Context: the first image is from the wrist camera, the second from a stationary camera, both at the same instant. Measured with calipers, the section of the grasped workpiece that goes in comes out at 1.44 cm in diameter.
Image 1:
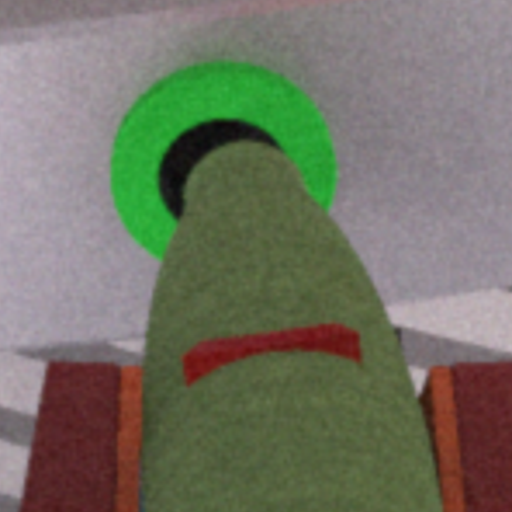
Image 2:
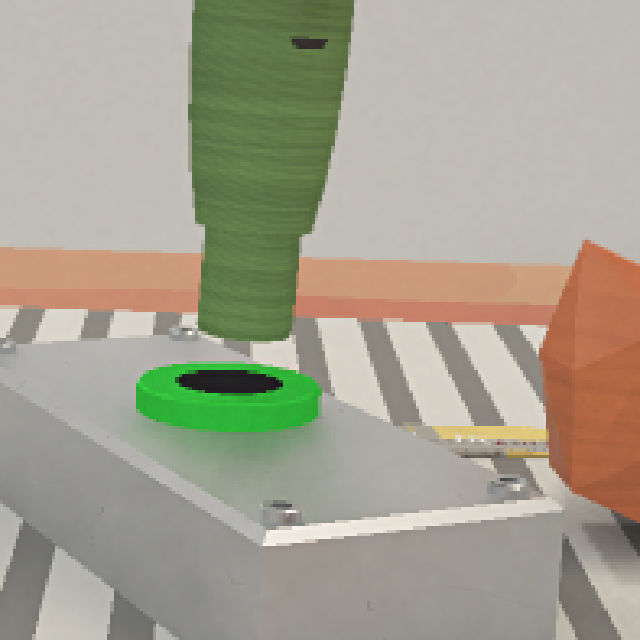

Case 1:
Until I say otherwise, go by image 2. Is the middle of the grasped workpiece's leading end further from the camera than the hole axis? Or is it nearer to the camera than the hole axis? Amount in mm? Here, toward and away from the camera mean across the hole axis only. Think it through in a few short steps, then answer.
Image 2: tip at (244,332), hole at (229,381)
Image 1: tip at (245,196), hole at (224,179)
Let g be the gap along the axis, d the offset away from image 2's camera, and s the offset to the right in image 2
s ≈ 2.0 mm
In image 2 it looks 7.5 mm out along the axis: 0.97 g + 0.23 d = 7.5
In image 1 it looks 2.3 mm across the axis (right is positive): -0.9 d + 0.43 s = 2.3
Solving: g = 8.1 mm, d = -1.6 mm
Final answer: nearer, 1.6 mm

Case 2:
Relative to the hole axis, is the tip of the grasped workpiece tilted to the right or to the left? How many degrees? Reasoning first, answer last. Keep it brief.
Tip at (244,332)
30 mm back along its center line: (262,132)
If it were straight, that would be at (252,132)
The difference has a component of 9.9 px to the right
At about 6.81 px/mm, that's 9.9 / 6.81 = 1.5 mm
Its back end leans asin(1.5 / 30) = 3° that way, so its tip points to the left
Final answer: left, 3°

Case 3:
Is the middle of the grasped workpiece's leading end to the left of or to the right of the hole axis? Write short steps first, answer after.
Tip at (244,332), hole at (229,381)
Gap along the axis ≈ 8.1 mm
Pushed straight in, it lands at (242,384)
Its miss has a component of 13.0 px to the right
Scale that way ≈ 6.58 px/mm
Offset = 13.0 / 6.58 = 2.0 mm
Final answer: right
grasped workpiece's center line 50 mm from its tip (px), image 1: (276,404)
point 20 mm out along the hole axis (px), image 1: (231,251)
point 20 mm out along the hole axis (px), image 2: (234,251)
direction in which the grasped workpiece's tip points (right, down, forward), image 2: [-0.09, 0.97, 0.25]
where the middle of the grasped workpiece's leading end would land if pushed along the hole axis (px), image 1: (241,169)
